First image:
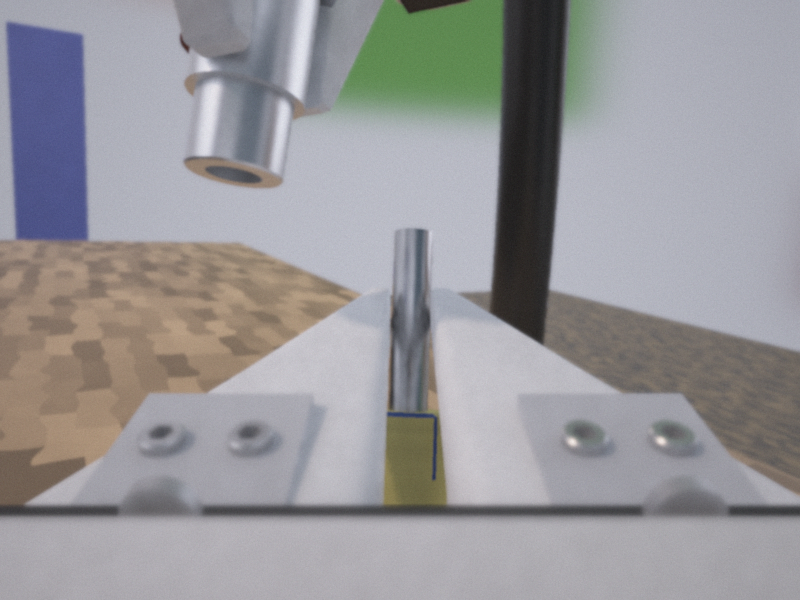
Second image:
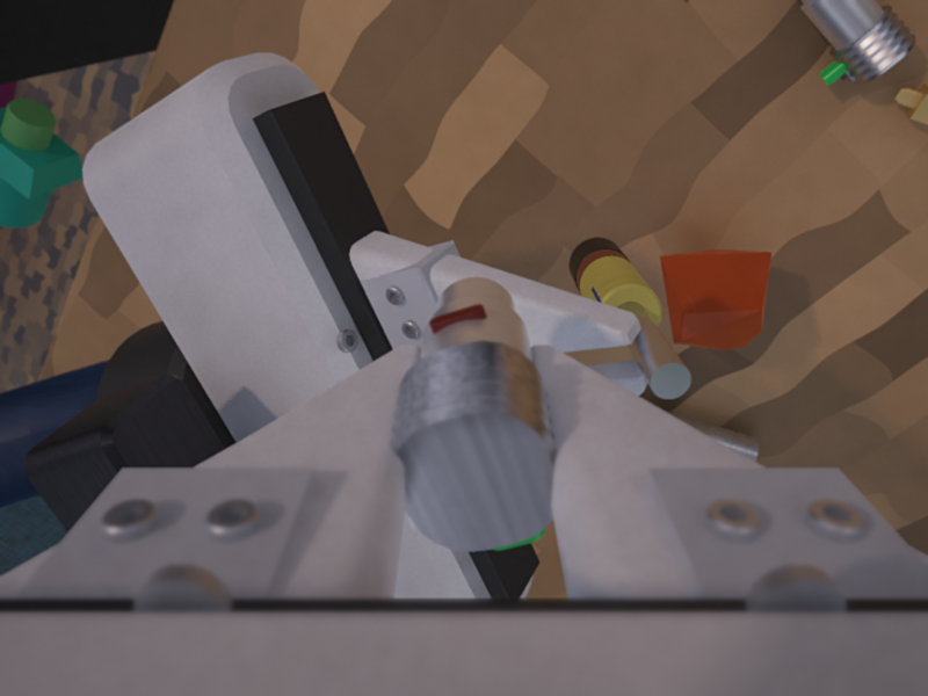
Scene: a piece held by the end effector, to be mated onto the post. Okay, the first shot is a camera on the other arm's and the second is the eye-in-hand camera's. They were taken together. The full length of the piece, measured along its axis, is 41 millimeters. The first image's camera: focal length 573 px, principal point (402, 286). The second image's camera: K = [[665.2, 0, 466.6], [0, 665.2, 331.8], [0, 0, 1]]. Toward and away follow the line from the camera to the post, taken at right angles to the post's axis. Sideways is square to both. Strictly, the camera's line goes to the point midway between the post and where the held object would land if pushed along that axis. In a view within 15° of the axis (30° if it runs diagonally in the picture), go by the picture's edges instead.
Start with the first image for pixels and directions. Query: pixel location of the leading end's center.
(234, 175)

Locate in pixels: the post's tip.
(413, 232)

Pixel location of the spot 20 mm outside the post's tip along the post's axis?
(417, 122)

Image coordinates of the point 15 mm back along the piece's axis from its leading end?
(251, 64)

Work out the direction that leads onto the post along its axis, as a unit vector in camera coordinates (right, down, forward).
[-0.04, 0.99, -0.14]

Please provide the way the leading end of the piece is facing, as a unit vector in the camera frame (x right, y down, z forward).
[-0.12, 0.99, -0.10]

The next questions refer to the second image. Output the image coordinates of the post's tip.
(670, 381)

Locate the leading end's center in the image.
(475, 313)

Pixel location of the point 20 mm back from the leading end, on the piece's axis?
(476, 380)

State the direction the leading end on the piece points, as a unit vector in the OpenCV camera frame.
[0.01, -0.46, 0.89]

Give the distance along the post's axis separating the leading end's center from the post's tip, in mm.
0.7

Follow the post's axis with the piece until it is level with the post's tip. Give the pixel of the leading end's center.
(475, 311)

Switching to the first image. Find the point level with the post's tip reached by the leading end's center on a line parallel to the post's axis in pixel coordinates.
(233, 180)

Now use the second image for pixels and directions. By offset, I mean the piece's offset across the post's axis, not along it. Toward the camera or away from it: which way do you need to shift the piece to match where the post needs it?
Away

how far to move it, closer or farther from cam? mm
farther, 23.6 mm

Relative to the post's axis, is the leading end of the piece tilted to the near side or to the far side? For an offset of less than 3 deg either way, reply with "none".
Near side

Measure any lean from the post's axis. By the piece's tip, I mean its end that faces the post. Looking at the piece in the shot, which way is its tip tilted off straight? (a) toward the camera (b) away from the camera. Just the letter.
a

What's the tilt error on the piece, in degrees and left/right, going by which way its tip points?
2° right

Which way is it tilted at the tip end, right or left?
right

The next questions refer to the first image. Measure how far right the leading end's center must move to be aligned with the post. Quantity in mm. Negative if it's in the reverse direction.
26.7

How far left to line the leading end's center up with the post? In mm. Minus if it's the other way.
-26.7
